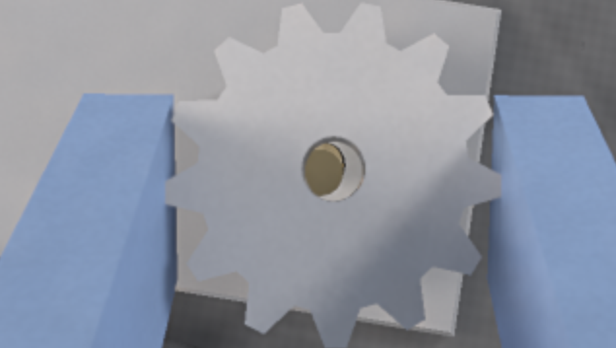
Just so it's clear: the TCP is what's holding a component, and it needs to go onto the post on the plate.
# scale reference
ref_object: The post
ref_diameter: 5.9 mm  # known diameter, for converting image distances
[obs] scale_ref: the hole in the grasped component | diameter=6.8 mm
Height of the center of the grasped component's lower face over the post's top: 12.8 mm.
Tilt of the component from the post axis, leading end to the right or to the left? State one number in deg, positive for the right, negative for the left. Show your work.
Leading end at (333,171)
10 mm back along its center line: (333,169)
If it were straight, that would be at (333,175)
The difference has a component of 0.0 px to the left
At about 9.04 px/mm, that's 0.0 / 9.04 = 0.0 mm
Its rear end leans asin(0.0 / 10) = 0° that way
Answer: 0
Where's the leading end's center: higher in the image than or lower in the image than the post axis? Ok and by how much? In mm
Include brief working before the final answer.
Leading end at (333,171), post at (320,172)
Gap along the axis ≈ 12.8 mm
Pushed straight on, it lands at (333,167)
Its miss has a component of 5.6 px toward the top of the picture
Scale that way ≈ 7.99 px/mm
Offset = 5.6 / 7.99 = 0.7 mm
Answer: Higher, 0.7 mm
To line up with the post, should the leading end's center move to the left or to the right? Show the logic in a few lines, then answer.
Leading end at (333,171), post at (320,172)
Gap along the axis ≈ 12.8 mm
Pushed straight on, it lands at (333,167)
Its miss has a component of 13.1 px to the right
Scale that way ≈ 7.8 px/mm
Offset = 13.1 / 7.8 = 1.7 mm
Answer: Left
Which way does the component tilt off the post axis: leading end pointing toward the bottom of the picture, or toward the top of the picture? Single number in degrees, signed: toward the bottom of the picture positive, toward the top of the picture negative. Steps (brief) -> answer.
Leading end at (333,171)
10 mm back along its center line: (333,169)
If it were straight, that would be at (333,175)
The difference has a component of 5.4 px toward the top of the picture
At about 9.25 px/mm, that's 5.4 / 9.25 = 0.6 mm
Its rear end leans asin(0.6 / 10) = 3° that way, so its leading end points toward the bottom of the picture
Answer: 3
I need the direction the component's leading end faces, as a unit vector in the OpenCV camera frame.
[-0.03, 0.23, 0.97]
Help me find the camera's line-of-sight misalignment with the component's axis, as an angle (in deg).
1°
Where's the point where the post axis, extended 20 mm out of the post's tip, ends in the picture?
(318,180)
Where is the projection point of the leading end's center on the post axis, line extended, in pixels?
(319,177)
